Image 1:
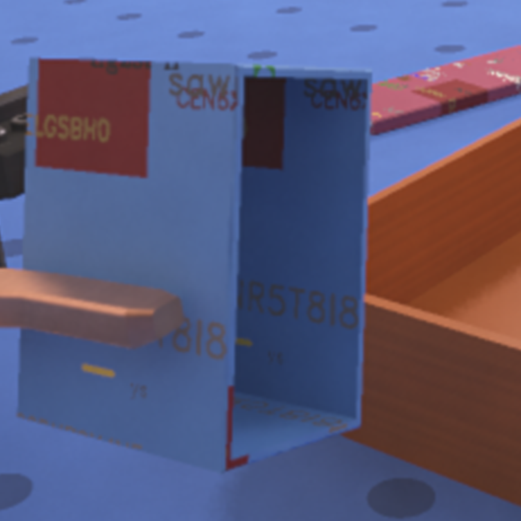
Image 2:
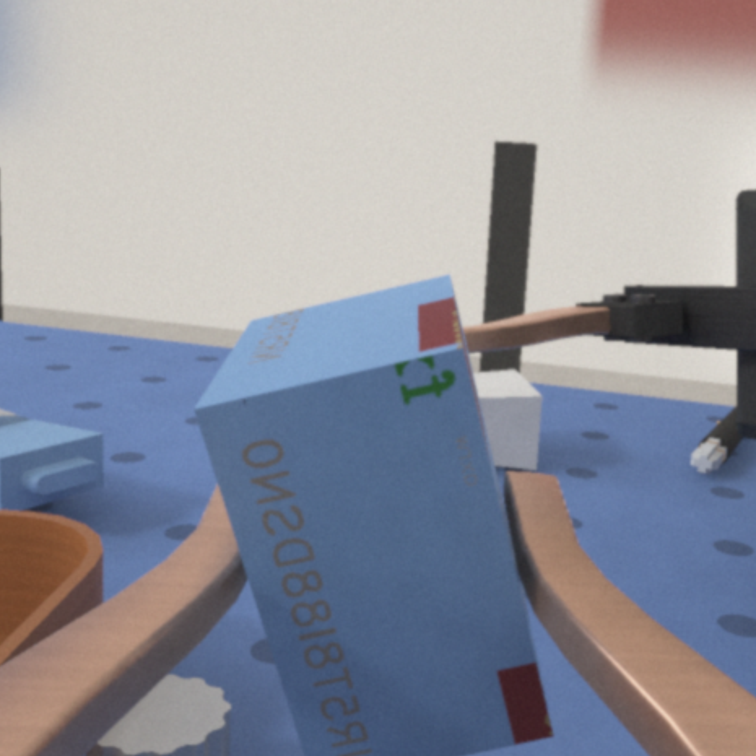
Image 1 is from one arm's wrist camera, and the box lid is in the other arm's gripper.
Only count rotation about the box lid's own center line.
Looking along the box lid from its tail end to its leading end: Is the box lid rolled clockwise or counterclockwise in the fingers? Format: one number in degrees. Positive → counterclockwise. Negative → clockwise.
+17
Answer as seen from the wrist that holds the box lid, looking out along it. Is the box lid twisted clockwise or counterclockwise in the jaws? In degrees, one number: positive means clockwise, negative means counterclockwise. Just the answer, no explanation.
-17
